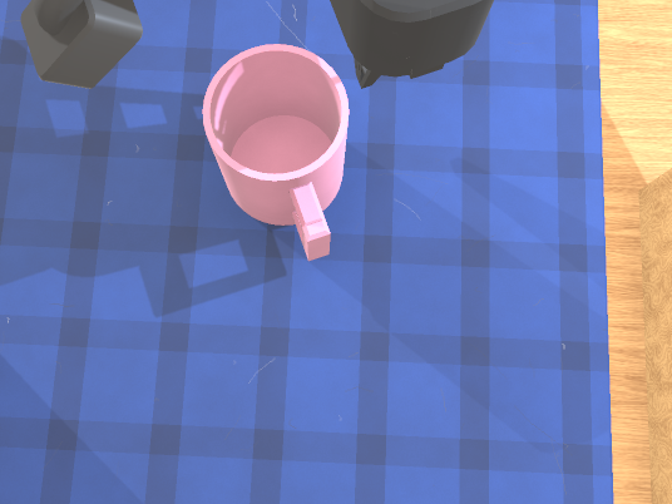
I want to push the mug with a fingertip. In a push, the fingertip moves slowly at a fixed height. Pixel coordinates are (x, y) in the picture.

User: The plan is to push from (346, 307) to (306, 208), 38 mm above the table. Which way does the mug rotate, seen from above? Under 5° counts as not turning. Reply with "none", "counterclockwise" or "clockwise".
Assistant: none
